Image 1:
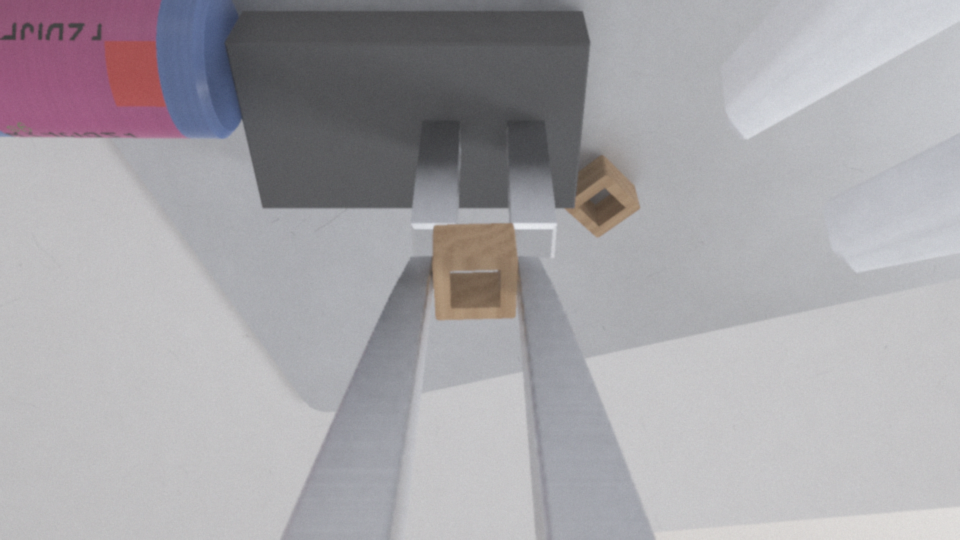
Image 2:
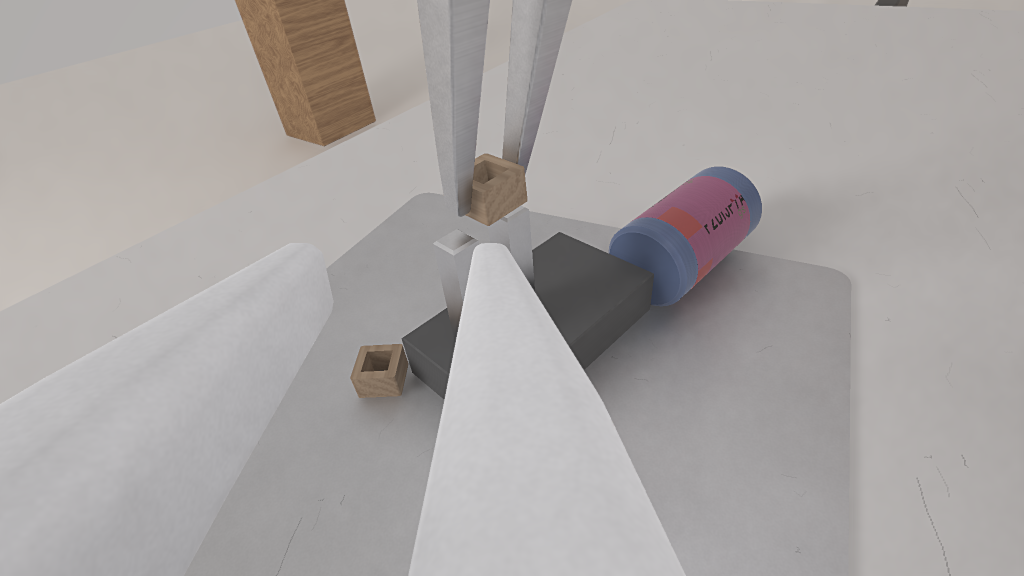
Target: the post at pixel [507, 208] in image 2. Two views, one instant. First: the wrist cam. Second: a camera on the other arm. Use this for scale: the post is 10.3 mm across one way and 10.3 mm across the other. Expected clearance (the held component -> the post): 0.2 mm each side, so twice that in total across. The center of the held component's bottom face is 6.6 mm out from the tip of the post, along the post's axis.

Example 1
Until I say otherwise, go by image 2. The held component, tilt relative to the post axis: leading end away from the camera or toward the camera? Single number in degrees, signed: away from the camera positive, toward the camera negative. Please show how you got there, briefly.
If it were straight, the held component would be seen about 60° from end-on
It's seen about 59° from end-on
Its rear end leans 60 - 59 = 1° toward the camera, so its leading end points away from the camera
Answer: 1
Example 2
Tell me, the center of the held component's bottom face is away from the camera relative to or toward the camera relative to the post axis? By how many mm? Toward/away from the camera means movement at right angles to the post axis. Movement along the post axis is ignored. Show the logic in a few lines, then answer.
Image 2: leading end at [489, 205], post at [507, 208]
Image 1: leading end at [473, 254], post at [433, 243]
Let g be the gap along the axis, d the offset away from image 2's camera, and s the offset to the right in image 2
s ≈ -5.5 mm
In image 2 it looks 1.7 mm out along the axis: 0.86 g + 0.51 d + 0.01 s = 1.7
In image 1 it looks 9.0 mm across the axis (right is positive): -0.57 d - 0.82 s = 9.0
Solving: g = 6.7 mm, d = -7.9 mm
Answer: 7.9 mm toward
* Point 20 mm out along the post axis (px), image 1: [429, 303]
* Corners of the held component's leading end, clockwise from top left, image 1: [432, 223], [514, 221], [512, 282], [435, 284]
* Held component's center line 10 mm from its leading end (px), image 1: [475, 284]
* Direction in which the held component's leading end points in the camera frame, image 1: [-0.04, -0.66, 0.75]
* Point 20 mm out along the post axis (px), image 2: [501, 152]
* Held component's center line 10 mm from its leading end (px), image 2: [485, 176]
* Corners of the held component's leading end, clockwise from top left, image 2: [450, 209], [490, 185], [529, 201], [488, 227]
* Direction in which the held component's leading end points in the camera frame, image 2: [0.11, 0.75, 0.65]
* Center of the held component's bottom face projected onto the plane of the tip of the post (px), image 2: [492, 223]
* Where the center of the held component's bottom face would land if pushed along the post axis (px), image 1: [474, 235]
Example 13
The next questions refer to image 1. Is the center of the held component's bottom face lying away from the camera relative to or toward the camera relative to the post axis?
Toward
